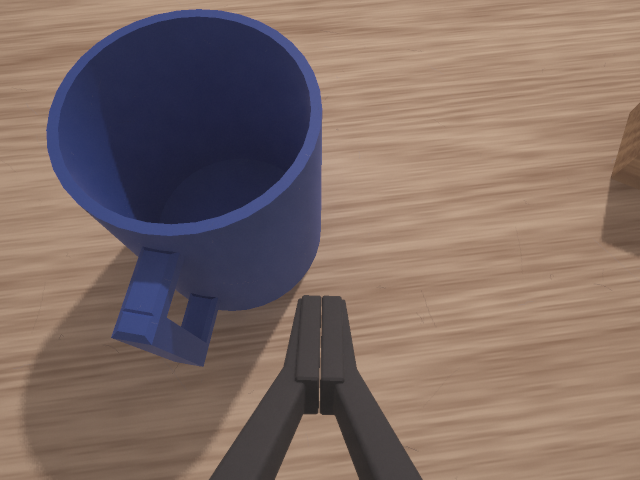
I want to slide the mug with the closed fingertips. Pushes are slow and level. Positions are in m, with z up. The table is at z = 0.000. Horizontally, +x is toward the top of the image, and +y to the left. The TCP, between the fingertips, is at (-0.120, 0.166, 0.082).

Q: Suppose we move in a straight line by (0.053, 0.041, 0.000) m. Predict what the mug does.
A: It slides along with almost no turn.
